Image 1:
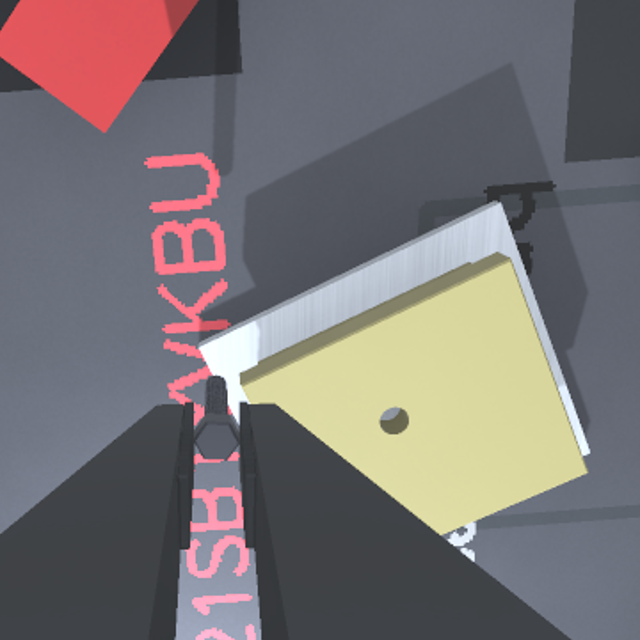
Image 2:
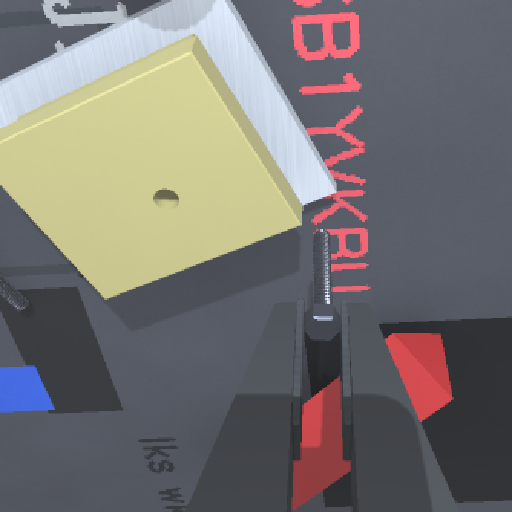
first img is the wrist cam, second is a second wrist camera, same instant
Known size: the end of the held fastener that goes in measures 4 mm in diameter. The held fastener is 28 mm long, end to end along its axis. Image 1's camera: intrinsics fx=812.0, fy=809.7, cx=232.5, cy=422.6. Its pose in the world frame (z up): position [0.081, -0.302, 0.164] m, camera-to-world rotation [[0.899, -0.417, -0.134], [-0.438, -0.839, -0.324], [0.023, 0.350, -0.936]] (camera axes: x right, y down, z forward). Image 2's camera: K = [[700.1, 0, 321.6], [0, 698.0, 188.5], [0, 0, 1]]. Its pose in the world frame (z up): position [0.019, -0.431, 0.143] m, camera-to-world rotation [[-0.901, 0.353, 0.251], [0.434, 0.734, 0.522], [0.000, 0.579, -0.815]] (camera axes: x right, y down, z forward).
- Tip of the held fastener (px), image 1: (216, 385)
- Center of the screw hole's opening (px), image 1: (394, 421)
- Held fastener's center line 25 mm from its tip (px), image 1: (216, 434)
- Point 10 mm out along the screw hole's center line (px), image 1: (406, 440)
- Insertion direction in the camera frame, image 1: [-0.02, -0.35, 0.94]
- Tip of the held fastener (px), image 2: (321, 236)
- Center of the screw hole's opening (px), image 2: (166, 199)
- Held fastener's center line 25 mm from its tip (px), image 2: (321, 319)
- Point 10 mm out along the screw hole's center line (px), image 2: (157, 228)
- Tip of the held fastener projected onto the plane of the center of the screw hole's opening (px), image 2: (321, 229)
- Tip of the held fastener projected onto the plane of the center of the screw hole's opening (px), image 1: (216, 381)
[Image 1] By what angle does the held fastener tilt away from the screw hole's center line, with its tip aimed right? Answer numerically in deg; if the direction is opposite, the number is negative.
0
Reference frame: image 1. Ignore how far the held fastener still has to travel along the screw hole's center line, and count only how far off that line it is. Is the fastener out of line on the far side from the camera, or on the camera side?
On the camera side, 19 mm.
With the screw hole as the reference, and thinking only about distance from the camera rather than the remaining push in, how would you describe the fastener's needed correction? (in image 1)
Further from the camera
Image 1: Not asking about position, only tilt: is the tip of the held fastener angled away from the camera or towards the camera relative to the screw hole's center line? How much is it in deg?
0°
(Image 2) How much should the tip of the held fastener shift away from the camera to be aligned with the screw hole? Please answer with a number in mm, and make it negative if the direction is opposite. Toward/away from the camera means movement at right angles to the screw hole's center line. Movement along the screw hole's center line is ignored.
-2
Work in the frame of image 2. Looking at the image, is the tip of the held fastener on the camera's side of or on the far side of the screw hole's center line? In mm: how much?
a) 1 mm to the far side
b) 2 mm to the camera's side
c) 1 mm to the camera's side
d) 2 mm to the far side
d
